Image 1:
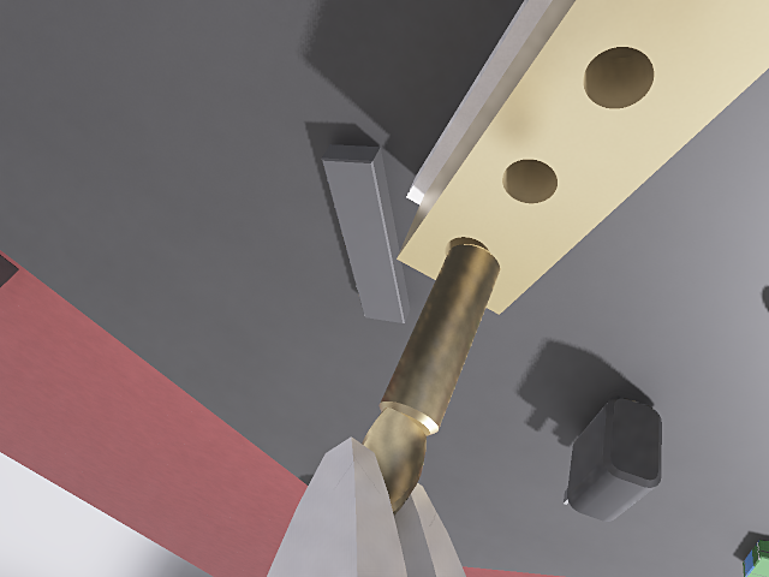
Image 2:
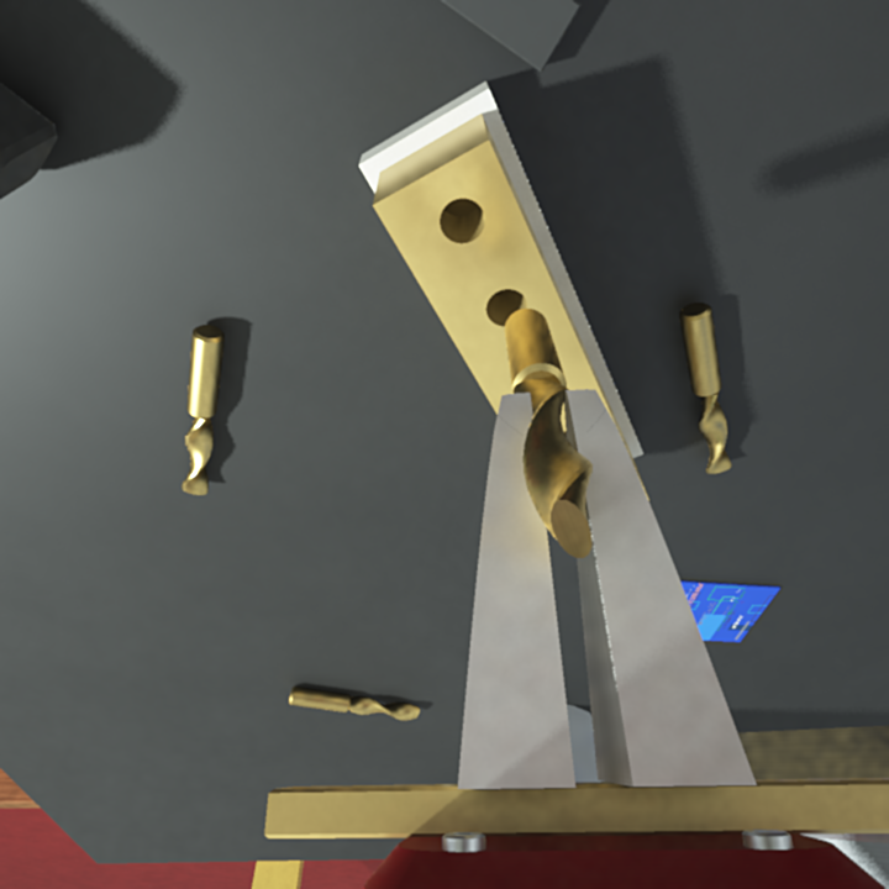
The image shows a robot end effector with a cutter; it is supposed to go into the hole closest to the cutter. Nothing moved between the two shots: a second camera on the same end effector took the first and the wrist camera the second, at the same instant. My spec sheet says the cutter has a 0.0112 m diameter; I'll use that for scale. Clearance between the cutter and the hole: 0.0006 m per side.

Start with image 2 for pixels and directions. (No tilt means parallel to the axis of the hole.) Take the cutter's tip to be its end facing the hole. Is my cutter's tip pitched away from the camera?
Yes.
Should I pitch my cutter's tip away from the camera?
No.
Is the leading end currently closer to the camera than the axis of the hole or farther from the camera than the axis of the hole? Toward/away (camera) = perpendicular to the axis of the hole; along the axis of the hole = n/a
closer
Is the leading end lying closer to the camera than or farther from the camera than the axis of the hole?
closer
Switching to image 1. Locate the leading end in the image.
(475,258)
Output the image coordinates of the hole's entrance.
(529,182)
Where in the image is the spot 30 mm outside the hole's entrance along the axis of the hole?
(505,275)
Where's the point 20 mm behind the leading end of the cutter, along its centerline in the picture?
(441,338)
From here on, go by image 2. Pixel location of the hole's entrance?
(506,308)
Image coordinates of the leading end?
(526,328)
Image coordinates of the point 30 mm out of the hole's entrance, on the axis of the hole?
(517,362)
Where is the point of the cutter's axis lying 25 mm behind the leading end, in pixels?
(534,365)
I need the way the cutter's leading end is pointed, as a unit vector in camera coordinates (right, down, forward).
[0.04, -0.50, 0.86]
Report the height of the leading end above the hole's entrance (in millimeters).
25
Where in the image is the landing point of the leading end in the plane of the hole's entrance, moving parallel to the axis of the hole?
(515,285)
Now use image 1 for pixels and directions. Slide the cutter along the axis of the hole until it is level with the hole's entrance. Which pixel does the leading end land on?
(497,185)
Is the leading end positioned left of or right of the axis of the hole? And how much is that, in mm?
7 mm left
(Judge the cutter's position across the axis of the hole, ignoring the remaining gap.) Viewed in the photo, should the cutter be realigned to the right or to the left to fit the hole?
Right
